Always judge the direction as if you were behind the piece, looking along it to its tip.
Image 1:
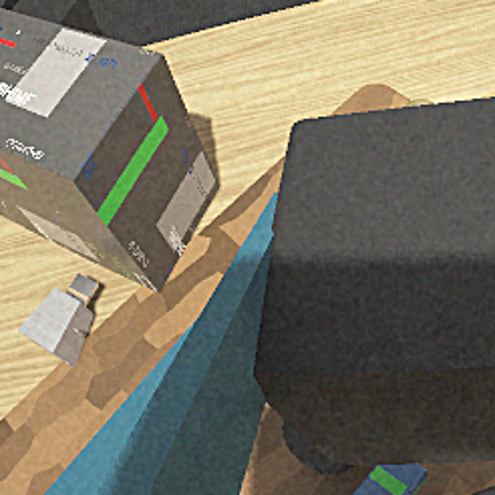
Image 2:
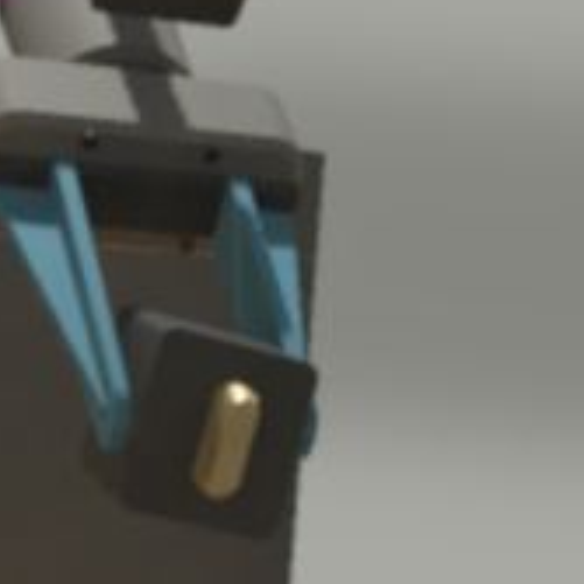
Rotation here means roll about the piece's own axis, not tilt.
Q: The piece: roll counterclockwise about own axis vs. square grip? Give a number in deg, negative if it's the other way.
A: 10
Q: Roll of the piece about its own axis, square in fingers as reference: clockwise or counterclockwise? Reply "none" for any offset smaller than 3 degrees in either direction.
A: Counterclockwise
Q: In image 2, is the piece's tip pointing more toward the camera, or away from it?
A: Toward
